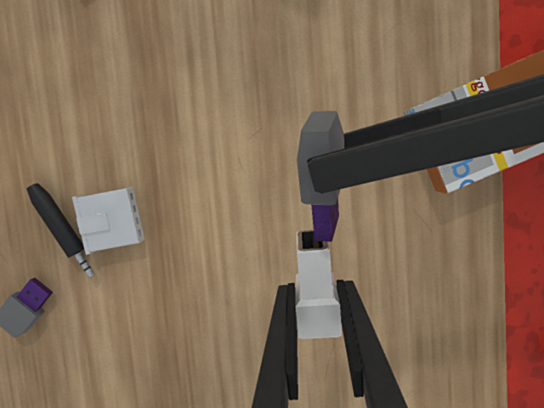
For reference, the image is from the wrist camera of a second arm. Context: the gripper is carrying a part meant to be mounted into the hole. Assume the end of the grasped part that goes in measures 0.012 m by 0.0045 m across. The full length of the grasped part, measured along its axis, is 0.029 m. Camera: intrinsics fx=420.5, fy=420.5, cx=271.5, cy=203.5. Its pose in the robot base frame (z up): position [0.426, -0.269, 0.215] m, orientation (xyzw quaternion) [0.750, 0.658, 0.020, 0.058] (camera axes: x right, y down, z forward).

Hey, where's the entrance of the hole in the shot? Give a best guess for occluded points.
(312, 239)
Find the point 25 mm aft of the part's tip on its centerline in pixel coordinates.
(320, 137)
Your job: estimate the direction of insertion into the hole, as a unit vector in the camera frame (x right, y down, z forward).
[0.10, 0.96, 0.27]
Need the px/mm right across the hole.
3.8
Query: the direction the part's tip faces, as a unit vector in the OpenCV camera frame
[0.12, 0.85, 0.50]
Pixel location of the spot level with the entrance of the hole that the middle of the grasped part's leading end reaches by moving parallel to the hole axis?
(328, 238)
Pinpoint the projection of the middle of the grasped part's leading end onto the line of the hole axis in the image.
(311, 229)
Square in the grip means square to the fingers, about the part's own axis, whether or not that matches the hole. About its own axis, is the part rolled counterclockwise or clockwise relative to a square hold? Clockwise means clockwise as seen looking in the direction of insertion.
clockwise
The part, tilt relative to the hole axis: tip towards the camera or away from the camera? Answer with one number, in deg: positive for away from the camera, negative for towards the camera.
15
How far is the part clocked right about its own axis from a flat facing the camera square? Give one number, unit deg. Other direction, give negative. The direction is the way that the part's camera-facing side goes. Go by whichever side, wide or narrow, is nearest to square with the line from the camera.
-12
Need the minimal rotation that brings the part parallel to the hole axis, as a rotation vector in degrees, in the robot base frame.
[-1, -15, -1]
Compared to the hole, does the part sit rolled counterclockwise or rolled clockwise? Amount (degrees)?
clockwise, 15 degrees
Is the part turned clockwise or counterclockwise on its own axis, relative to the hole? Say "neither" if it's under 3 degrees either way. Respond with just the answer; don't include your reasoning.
clockwise
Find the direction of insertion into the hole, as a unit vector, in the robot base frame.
[0.99, -0.04, -0.16]
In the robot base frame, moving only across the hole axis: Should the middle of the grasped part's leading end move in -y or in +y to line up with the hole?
-y
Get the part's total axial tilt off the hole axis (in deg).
15 degrees
